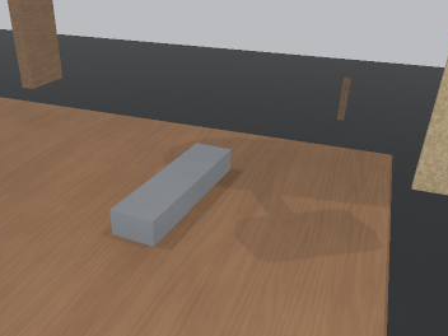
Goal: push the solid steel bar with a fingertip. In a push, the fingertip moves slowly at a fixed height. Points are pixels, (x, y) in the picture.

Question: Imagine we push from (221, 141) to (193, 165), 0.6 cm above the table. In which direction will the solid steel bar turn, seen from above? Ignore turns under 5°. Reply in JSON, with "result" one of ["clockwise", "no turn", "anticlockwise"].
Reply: {"result": "no turn"}
